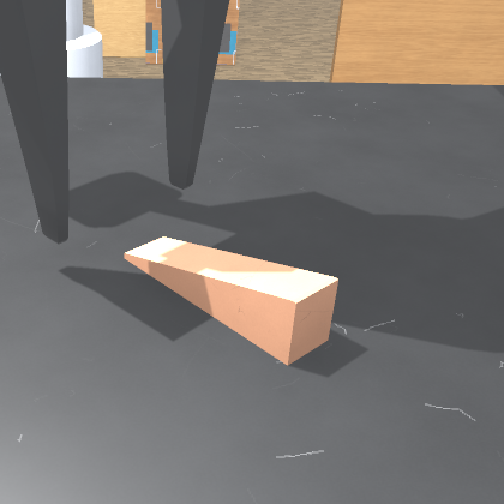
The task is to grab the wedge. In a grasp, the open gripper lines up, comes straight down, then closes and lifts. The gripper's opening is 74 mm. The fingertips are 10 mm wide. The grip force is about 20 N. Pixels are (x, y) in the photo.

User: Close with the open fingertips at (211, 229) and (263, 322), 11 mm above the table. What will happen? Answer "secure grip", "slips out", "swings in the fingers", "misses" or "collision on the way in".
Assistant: collision on the way in
